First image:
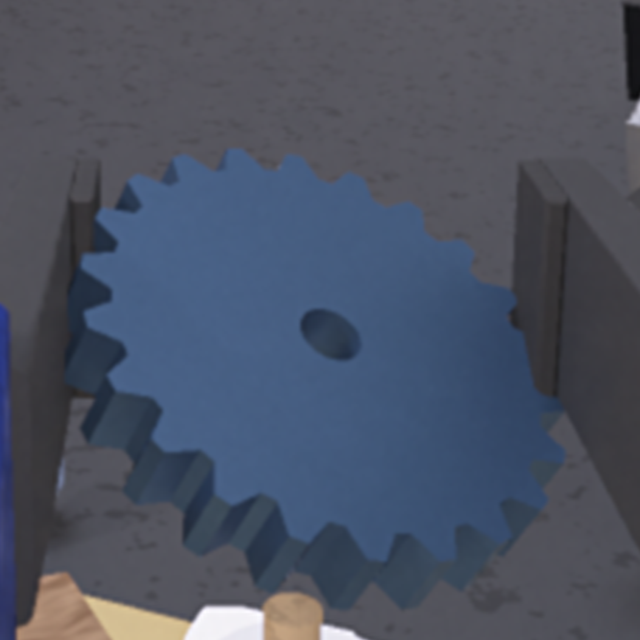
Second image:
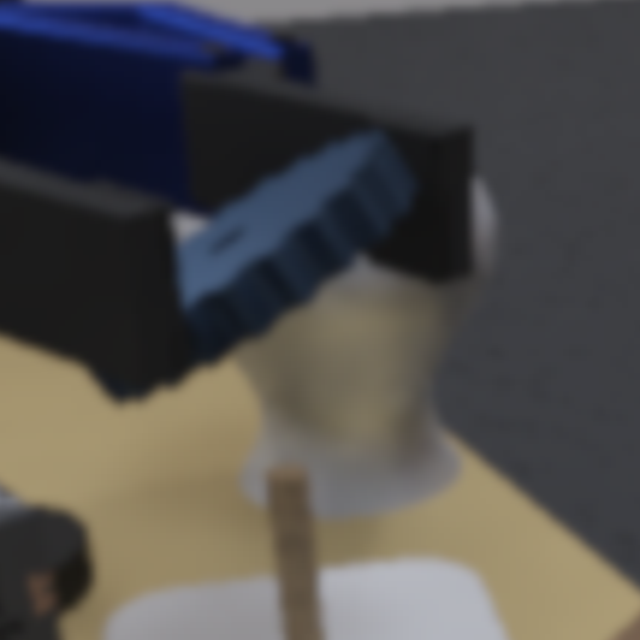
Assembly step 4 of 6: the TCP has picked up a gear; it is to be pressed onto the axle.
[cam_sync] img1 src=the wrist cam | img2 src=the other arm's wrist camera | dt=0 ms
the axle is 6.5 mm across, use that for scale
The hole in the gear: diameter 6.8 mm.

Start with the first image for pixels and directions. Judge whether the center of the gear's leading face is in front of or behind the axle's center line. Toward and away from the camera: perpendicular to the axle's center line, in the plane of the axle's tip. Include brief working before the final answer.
The first image: lower end at (299, 384), axle at (292, 609)
The second image: lower end at (261, 289), axle at (286, 472)
Let g be the gap along the axis, d the offset away from the first image's camera, and s the offset to the right in the first image
s ≈ 0.2 mm
In the first image it looks 22.5 mm out along the axis: 0.83 g + 0.55 d = 22.5
In the second image it looks 25.9 mm out along the axis: 0.92 g - 0.31 d - 0.22 s = 25.9
Solving: g = 27.8 mm, d = -1.1 mm
Answer: In front

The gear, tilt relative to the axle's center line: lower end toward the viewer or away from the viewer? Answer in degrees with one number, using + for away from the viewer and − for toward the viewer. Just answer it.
21

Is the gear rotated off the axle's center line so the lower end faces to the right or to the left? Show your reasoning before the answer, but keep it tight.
Lower end at (299, 384)
10 mm back along its center line: (338, 322)
If it were straight, that would be at (301, 295)
The difference has a component of 37.2 px to the right
At about 9.91 px/mm, that's 37.2 / 9.91 = 3.8 mm
Its tail end leans asin(3.8 / 10) = 22° that way, so its lower end points to the left
Answer: Left
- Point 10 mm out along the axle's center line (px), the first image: (294, 529)
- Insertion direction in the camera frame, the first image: [0.00, 0.95, 0.30]
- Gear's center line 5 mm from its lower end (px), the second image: (239, 260)
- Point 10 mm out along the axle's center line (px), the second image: (279, 409)
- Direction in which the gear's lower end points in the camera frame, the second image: [0.53, 0.74, 0.42]
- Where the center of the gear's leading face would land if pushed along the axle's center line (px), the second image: (280, 470)
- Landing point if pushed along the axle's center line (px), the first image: (293, 616)

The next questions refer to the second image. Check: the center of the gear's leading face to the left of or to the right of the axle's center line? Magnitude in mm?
Left, 0.8 mm
